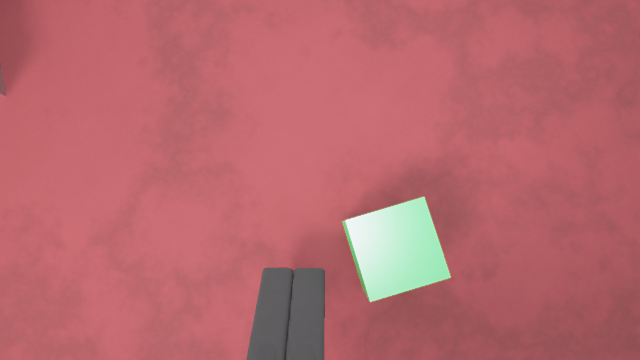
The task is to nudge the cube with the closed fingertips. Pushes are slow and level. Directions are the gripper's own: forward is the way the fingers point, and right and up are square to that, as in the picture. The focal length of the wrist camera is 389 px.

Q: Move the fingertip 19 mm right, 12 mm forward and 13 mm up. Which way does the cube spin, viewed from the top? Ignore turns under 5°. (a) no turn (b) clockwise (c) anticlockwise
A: b

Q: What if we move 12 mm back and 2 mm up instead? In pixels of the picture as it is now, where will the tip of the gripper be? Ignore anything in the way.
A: [291, 315]
